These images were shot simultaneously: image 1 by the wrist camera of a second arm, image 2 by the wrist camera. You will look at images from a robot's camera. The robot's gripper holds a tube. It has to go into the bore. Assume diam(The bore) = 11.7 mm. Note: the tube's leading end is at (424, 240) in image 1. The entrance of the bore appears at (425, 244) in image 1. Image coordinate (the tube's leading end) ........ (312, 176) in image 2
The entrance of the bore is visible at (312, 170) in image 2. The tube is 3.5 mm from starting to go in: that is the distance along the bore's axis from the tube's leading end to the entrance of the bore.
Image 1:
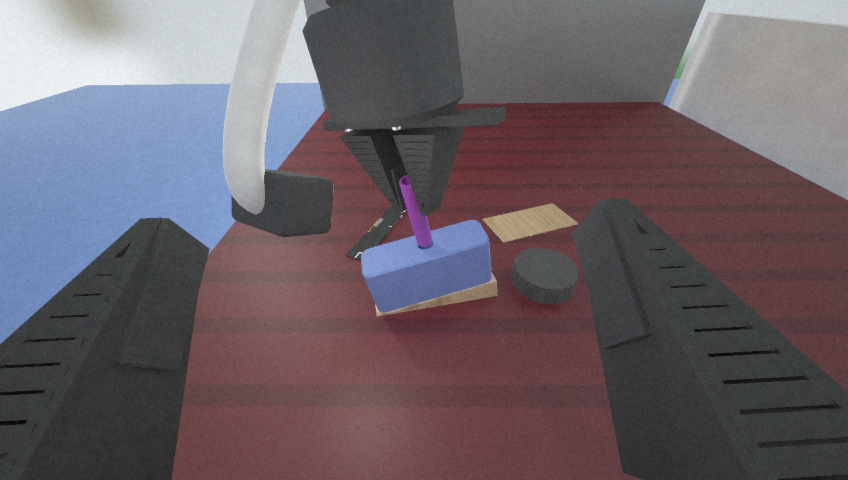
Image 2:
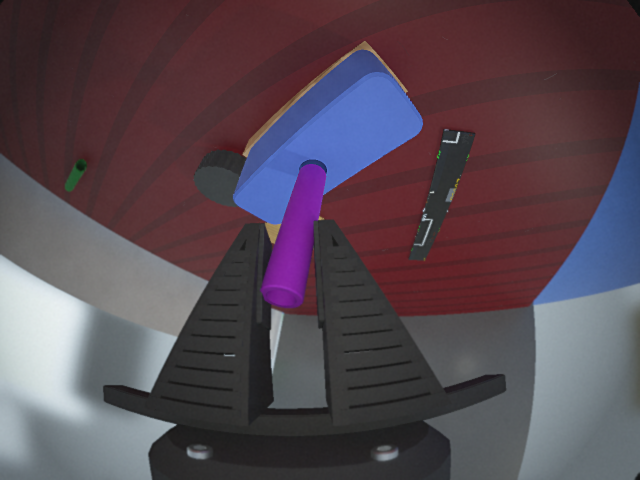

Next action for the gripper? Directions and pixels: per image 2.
Tilt the tube's tail end 6 degrees to the right and 8 degrees further from the camera, pivoting on its tip. Then push it straight in.
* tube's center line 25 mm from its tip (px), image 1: (418, 216)
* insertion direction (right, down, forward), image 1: [0.18, 0.76, 0.63]
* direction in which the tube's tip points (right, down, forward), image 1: [0.17, 0.64, 0.75]
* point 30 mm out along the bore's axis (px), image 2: (309, 227)
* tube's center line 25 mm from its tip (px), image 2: (301, 216)
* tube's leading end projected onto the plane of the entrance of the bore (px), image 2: (312, 170)
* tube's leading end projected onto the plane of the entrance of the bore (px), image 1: (425, 244)

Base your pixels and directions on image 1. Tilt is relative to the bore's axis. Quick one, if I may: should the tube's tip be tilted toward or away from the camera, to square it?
Toward

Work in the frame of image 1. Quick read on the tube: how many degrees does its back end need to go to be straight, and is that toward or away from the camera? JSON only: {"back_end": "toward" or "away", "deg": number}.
{"back_end": "away", "deg": 10}
